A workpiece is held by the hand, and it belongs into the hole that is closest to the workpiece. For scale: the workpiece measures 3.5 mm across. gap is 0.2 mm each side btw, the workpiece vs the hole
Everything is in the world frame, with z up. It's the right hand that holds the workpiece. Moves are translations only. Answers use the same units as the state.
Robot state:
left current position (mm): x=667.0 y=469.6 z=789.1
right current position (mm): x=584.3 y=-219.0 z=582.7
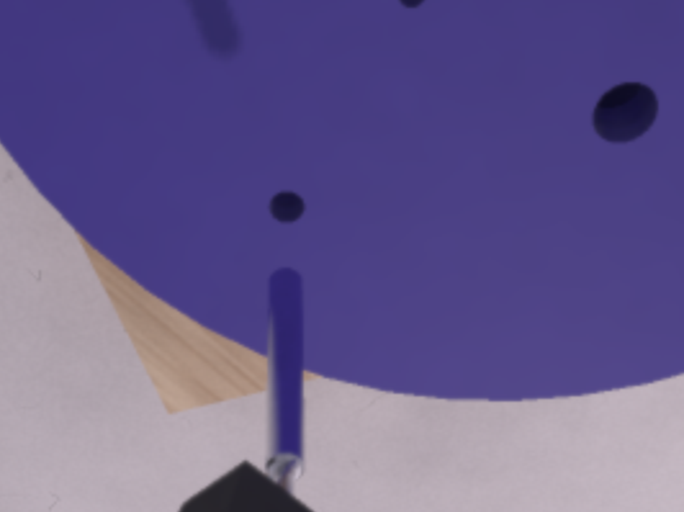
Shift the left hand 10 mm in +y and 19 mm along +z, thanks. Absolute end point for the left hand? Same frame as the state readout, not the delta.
x=667.0 y=479.6 z=808.1
